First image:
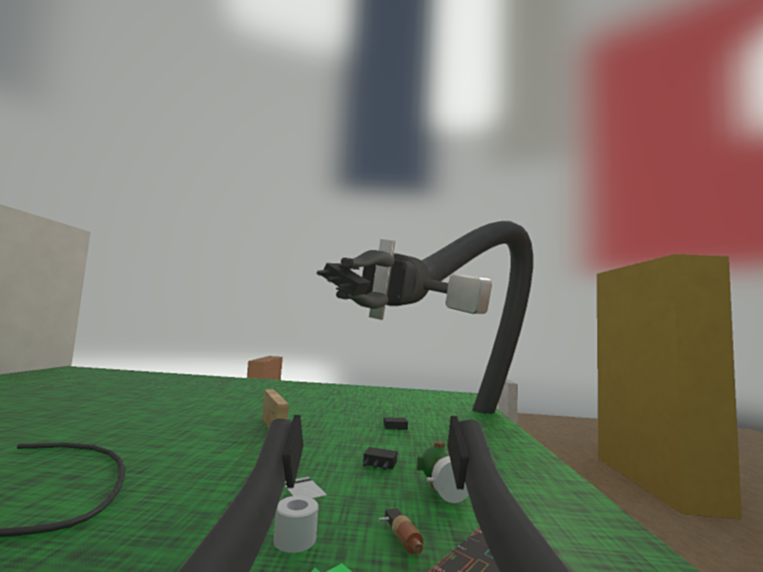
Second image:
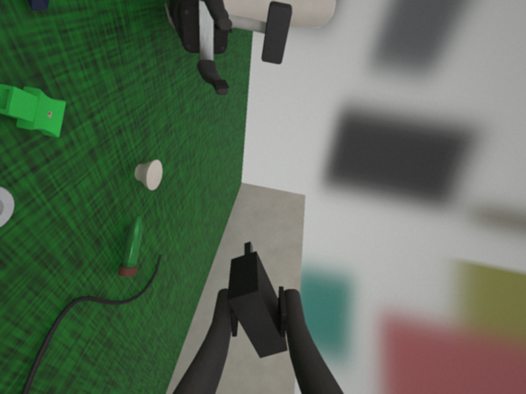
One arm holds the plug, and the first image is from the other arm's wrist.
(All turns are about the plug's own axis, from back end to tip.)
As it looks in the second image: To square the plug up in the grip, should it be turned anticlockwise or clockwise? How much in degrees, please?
20° clockwise

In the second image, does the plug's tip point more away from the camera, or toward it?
away

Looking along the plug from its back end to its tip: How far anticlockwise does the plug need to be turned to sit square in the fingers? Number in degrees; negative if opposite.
-20

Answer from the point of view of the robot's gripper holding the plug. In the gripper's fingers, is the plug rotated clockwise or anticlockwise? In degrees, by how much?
20° anticlockwise
